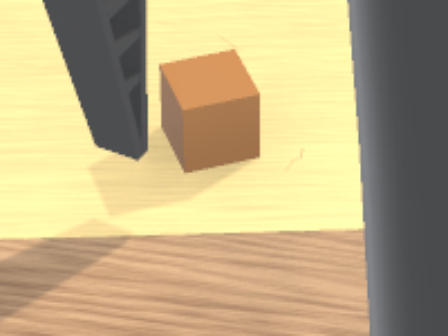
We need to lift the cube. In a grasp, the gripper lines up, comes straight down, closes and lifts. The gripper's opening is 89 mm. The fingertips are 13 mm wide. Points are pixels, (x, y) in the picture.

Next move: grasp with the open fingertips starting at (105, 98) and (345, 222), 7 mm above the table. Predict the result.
It slips out as the fingers close.
